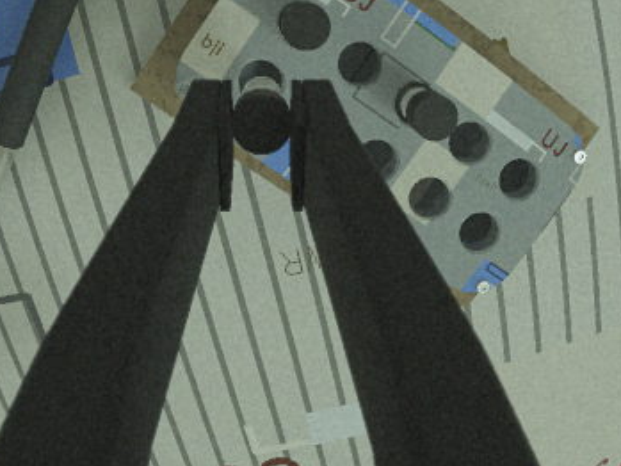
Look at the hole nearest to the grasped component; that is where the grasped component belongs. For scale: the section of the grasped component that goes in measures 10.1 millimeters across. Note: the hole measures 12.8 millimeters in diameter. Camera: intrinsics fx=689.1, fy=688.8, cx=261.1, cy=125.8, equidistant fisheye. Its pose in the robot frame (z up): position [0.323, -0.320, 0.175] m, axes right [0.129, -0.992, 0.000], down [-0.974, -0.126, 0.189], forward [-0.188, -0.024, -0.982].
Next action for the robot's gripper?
It's lined up and straight, so slide it straight in.
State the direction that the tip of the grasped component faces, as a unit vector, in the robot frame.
[0.00, 0.00, -1.00]
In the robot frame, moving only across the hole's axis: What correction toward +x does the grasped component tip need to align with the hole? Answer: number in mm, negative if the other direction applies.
0.6
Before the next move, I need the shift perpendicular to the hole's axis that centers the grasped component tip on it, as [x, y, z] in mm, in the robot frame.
[0.6, 0.4, 0.0]
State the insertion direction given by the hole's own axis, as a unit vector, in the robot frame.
[0.00, 0.00, -1.00]
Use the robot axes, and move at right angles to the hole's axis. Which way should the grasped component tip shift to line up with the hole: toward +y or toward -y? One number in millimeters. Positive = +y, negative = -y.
0.4
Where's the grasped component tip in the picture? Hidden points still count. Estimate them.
[261, 95]
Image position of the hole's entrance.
[260, 82]
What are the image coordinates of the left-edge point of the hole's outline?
[237, 82]
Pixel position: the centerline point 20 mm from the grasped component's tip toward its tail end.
[261, 108]
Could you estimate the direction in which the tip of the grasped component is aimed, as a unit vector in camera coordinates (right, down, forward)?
[0.00, -0.19, 0.98]
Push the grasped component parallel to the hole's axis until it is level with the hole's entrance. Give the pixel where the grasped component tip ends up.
[261, 85]
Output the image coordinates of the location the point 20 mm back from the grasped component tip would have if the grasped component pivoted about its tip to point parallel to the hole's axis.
[261, 108]
